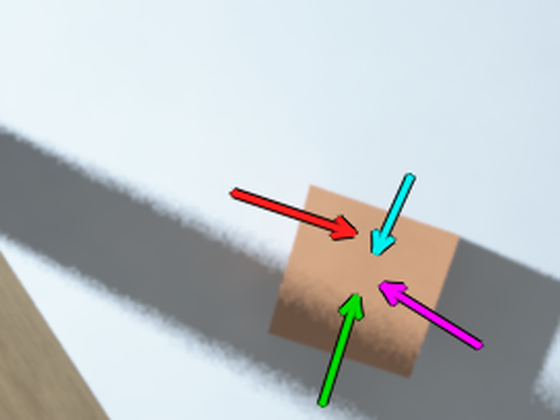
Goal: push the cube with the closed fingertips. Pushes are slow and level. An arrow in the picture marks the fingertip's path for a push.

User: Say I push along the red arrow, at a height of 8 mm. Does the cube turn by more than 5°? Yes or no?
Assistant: Yes
